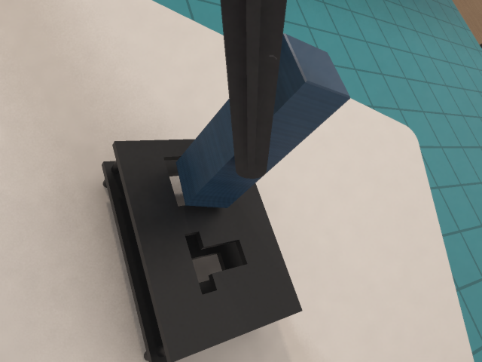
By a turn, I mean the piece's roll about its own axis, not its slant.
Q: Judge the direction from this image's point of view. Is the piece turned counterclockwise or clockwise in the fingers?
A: counterclockwise

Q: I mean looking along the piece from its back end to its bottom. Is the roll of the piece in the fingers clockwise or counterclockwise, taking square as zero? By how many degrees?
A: 15° counterclockwise

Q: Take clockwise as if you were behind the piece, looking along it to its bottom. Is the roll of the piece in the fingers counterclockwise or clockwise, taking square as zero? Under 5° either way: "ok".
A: counterclockwise
